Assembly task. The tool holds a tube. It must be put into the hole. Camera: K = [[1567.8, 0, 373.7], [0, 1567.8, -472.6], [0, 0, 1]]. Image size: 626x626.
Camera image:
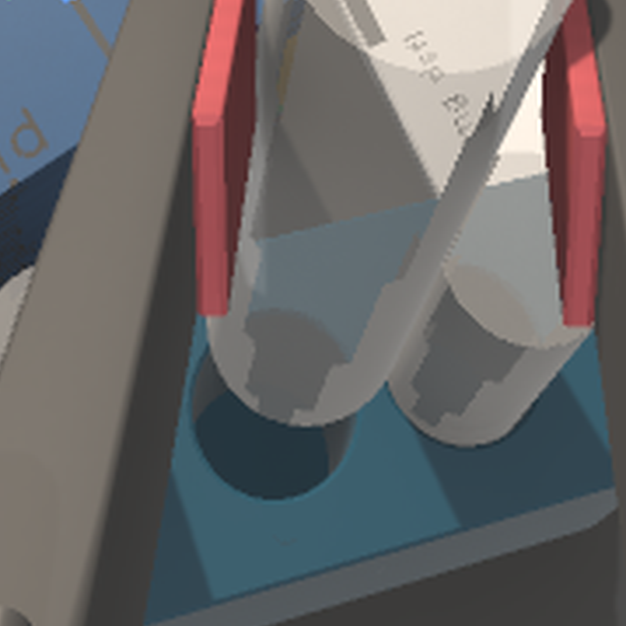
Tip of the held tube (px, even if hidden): (304,318)
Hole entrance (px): (275,403)
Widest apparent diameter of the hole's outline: 186 px
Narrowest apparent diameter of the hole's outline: 165 px
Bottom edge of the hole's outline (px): (272,499)
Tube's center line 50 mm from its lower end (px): (361,143)
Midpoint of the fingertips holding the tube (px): (400,22)
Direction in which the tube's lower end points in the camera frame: [-0.14, 0.68, 0.72]
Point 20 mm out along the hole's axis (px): (287,366)

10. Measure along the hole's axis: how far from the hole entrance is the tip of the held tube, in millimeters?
Unclear from nearly end-on: about 33 to 59 mm. A look from the side would help.
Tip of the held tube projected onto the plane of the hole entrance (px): (271,420)
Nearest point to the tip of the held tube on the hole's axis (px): (309,298)

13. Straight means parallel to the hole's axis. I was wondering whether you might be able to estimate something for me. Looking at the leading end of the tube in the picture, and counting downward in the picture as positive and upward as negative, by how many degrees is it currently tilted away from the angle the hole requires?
+2°

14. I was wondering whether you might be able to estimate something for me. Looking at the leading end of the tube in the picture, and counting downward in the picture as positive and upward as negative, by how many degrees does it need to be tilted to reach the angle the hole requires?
-2°

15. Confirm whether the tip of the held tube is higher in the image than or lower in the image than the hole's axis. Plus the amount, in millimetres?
Lower, 2.2 mm

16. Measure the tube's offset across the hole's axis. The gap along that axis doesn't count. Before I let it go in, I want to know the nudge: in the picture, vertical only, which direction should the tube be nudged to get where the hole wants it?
Up

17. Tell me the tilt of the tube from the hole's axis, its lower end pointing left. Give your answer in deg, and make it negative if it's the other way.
+1
